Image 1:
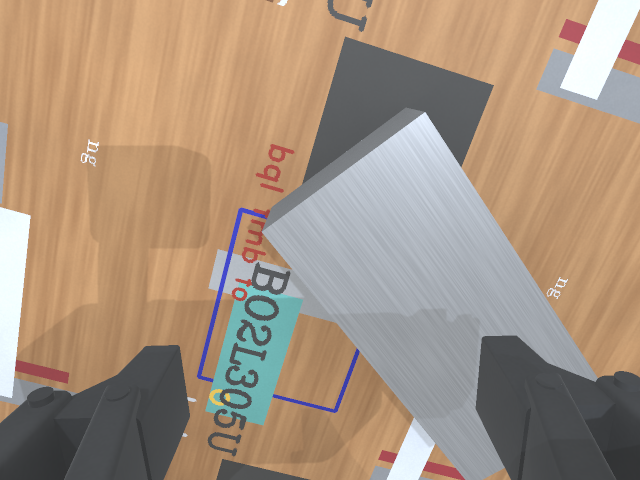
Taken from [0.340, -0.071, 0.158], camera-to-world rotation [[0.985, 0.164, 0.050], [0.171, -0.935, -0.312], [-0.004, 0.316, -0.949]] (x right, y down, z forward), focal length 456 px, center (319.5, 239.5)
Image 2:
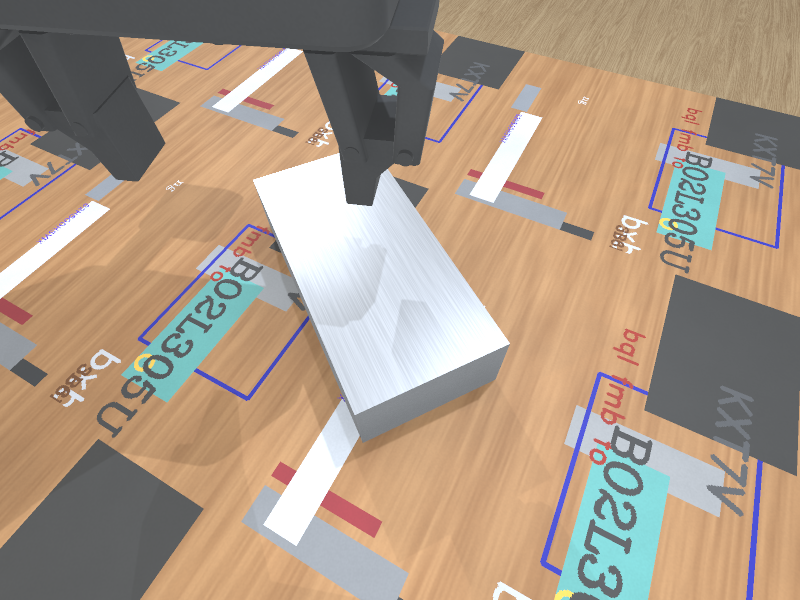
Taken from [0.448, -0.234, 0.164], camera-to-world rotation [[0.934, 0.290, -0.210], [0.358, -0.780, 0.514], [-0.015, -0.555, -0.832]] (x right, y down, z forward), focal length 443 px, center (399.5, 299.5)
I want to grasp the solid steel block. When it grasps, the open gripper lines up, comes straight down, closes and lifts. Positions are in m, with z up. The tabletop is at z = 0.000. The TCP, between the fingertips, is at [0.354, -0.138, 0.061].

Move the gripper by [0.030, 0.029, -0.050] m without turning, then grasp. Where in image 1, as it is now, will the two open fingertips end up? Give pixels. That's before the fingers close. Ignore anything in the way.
[321, 232] and [538, 225]

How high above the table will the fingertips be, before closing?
0.011 m

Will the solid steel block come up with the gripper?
No

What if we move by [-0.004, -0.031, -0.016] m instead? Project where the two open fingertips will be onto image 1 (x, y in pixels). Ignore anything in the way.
[180, 433] and [420, 427]
